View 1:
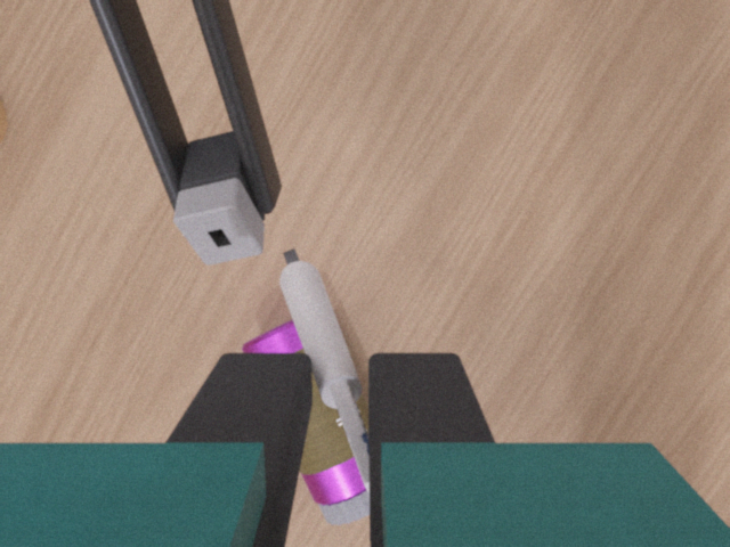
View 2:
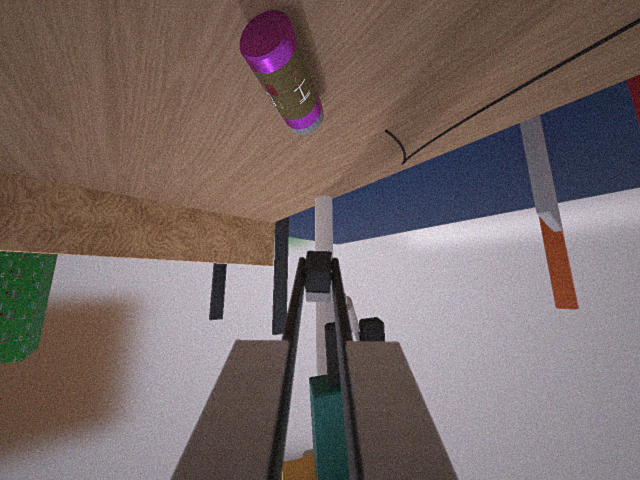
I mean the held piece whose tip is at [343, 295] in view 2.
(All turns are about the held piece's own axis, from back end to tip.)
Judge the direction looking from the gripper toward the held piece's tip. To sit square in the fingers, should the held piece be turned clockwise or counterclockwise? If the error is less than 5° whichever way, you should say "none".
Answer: Clockwise

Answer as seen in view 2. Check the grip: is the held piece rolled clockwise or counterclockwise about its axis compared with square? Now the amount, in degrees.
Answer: Clockwise, 11°
